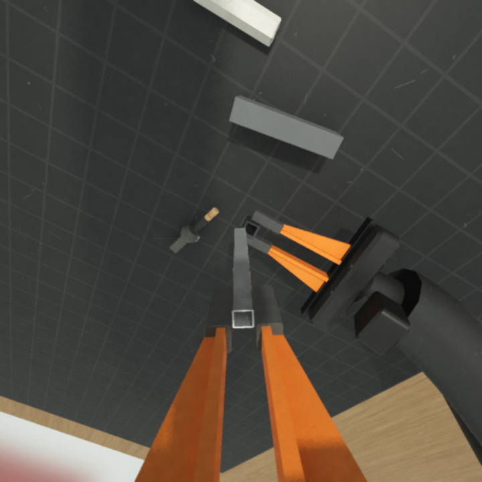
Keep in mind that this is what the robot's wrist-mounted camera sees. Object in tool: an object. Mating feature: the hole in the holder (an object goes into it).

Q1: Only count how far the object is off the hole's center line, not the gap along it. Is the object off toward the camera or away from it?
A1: toward

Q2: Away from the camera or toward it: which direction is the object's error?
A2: Toward the camera.

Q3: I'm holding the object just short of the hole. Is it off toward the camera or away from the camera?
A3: It's off toward the camera.

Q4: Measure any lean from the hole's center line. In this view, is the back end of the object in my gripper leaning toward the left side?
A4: No

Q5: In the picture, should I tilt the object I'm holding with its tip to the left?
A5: No

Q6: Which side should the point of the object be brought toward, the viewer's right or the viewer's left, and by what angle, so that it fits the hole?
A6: The viewer's right, 2°

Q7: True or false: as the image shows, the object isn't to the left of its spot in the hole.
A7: False

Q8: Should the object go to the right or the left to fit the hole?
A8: It should go to the right.

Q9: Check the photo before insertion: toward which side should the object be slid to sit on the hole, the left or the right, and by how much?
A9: The right, 10 mm

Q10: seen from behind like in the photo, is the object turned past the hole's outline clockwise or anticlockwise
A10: anticlockwise
